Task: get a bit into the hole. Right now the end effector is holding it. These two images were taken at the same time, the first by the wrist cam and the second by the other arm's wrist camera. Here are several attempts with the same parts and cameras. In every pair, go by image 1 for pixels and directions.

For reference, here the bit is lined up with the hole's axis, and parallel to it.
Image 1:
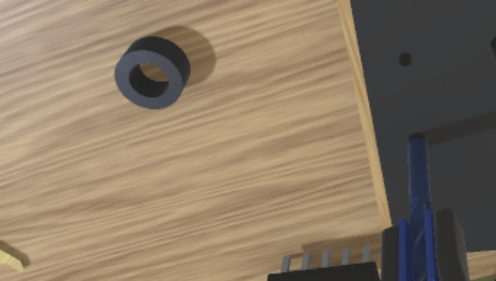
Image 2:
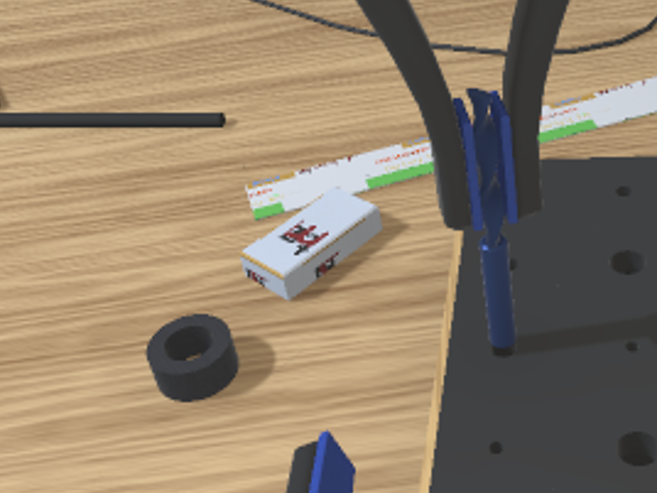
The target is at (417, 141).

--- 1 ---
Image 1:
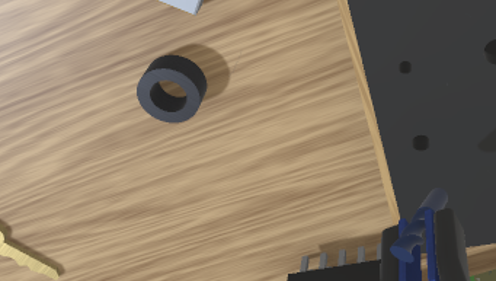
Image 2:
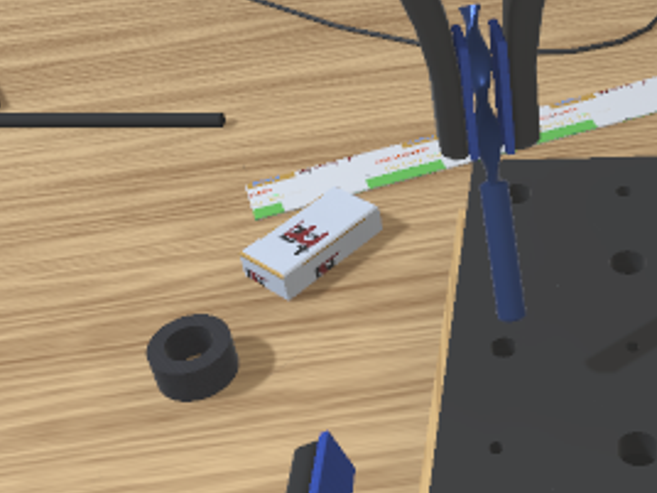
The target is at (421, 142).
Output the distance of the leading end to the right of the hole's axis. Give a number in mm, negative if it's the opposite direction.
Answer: +4
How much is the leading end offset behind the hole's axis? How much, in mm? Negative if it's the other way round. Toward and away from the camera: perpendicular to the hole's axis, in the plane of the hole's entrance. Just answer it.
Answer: +8
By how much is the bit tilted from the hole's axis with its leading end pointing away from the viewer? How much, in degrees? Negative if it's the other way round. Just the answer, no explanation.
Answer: +28
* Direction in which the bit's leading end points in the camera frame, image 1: [0.21, -0.08, 0.98]

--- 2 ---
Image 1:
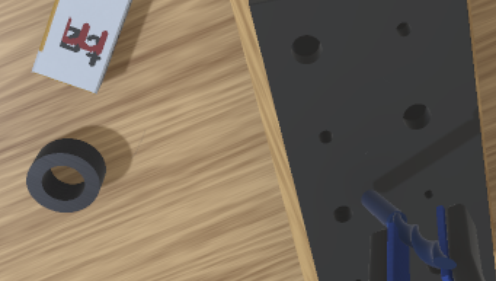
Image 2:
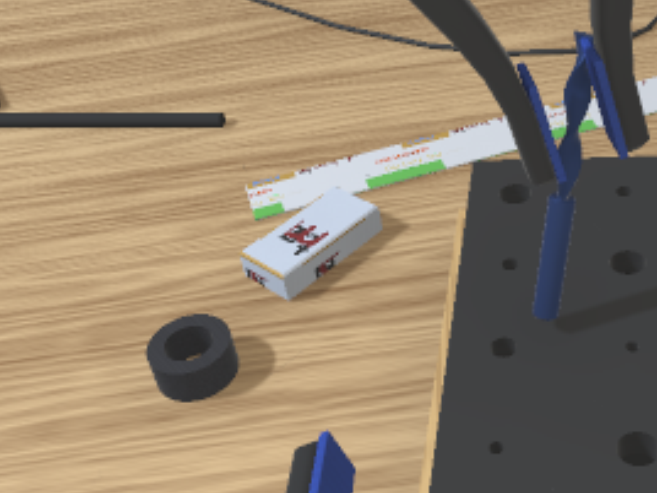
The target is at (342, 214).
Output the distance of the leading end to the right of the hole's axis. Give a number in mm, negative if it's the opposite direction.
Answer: +9
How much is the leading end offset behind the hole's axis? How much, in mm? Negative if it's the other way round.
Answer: -5
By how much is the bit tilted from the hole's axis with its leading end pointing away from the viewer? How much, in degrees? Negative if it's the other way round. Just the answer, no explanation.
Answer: +17
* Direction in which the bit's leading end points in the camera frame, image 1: [-0.28, -0.10, 0.96]

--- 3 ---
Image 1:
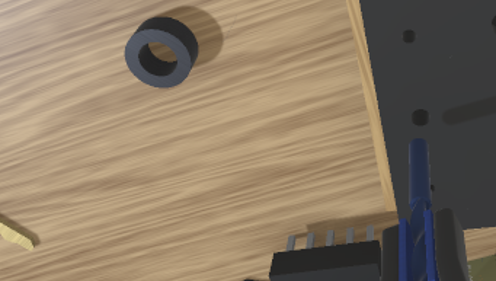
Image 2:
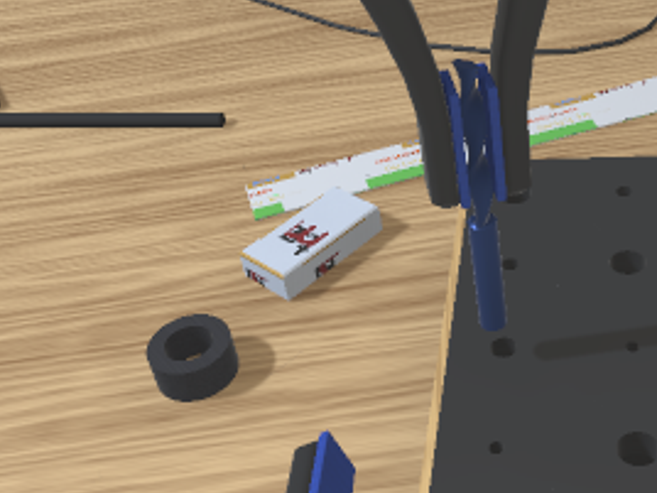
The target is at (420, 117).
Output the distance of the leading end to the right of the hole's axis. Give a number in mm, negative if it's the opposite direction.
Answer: -1
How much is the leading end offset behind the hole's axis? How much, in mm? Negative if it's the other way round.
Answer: +3
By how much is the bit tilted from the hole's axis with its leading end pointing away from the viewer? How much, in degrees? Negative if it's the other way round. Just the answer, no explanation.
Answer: 0
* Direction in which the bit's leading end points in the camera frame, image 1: [0.02, -0.53, 0.85]
